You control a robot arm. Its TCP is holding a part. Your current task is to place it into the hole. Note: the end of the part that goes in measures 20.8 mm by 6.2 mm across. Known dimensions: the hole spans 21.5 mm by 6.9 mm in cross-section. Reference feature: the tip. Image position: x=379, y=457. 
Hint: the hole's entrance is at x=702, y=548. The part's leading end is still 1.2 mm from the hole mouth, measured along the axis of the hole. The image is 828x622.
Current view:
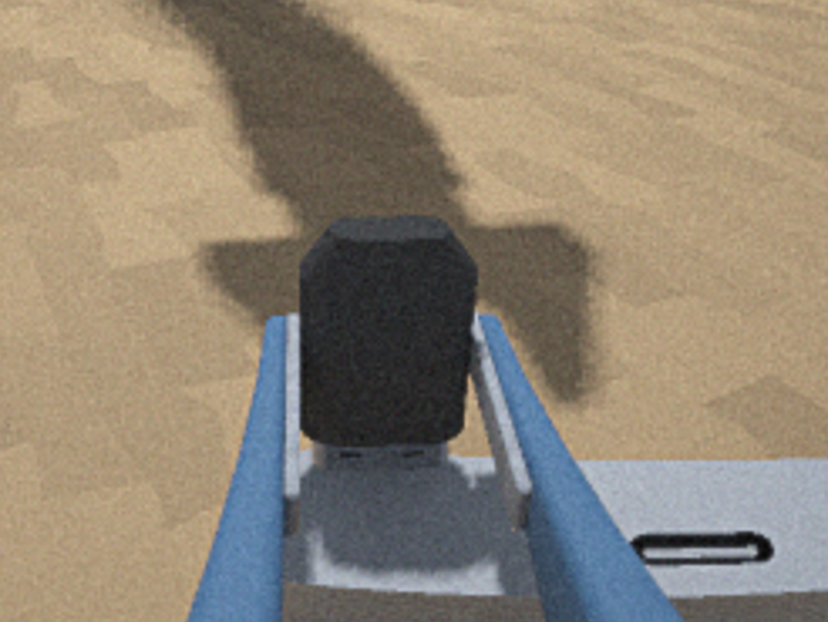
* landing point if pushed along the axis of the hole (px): x=379, y=463

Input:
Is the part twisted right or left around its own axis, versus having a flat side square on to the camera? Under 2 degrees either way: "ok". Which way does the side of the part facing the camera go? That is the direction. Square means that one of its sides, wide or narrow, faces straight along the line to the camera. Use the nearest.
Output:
right

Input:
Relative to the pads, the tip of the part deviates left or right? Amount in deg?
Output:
0 degrees

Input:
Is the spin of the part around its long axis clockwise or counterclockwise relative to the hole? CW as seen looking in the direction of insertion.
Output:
counterclockwise

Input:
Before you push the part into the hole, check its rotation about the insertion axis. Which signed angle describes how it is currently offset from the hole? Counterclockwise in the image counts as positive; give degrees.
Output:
+8°
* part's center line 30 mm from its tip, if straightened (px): x=388, y=284

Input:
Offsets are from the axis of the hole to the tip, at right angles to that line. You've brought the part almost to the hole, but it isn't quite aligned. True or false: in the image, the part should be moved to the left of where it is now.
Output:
False
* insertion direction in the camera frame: [0.00, 0.95, 0.32]
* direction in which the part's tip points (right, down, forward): [0.00, 0.95, 0.32]

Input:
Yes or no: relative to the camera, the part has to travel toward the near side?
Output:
Yes

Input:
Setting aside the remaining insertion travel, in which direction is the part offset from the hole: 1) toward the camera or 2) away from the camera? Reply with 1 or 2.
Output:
2
